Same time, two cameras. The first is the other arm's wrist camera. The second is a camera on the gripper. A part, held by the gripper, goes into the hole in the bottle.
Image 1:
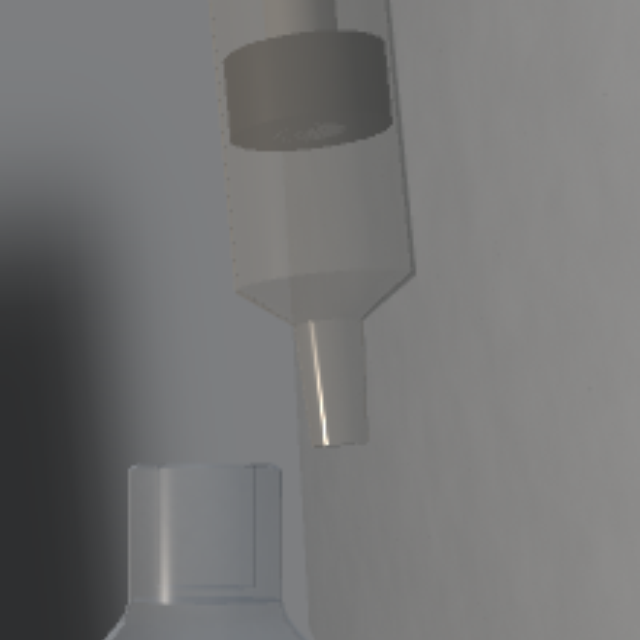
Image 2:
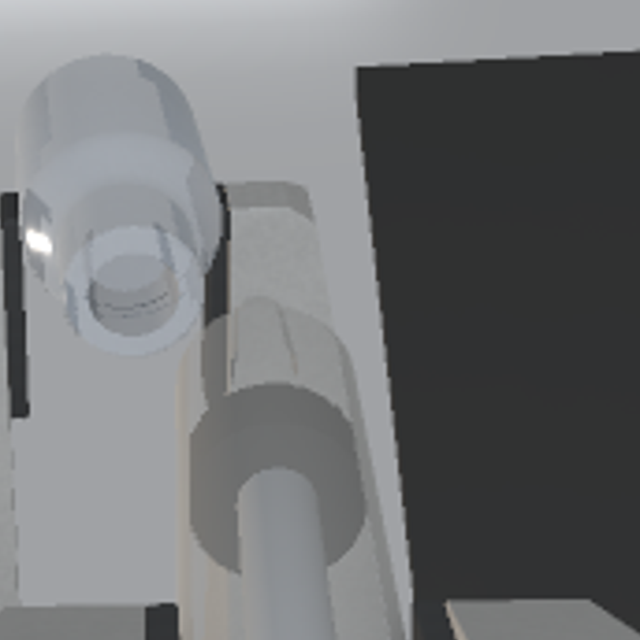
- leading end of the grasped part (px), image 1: [340, 445]
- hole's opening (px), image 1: [205, 465]
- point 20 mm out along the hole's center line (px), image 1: [204, 206]
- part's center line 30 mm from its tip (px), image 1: [303, 53]
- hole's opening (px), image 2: [133, 294]
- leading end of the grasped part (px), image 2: [258, 319]
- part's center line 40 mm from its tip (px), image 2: [285, 583]
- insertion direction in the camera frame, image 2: [-0.08, -0.33, 0.94]
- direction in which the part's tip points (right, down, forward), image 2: [0.01, -0.34, 0.94]
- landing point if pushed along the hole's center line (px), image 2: [256, 312]
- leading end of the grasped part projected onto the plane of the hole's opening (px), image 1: [340, 464]
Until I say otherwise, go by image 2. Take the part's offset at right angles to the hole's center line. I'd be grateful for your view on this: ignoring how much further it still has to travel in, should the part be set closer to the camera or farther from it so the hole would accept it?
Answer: closer
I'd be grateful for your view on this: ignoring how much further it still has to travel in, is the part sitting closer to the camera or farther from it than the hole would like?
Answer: farther
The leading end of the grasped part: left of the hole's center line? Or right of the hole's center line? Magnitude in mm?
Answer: right, 9 mm
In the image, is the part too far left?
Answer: No
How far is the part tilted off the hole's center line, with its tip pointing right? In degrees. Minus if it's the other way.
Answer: 4.9
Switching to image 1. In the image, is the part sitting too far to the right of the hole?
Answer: Yes
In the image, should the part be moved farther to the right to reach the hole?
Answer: No
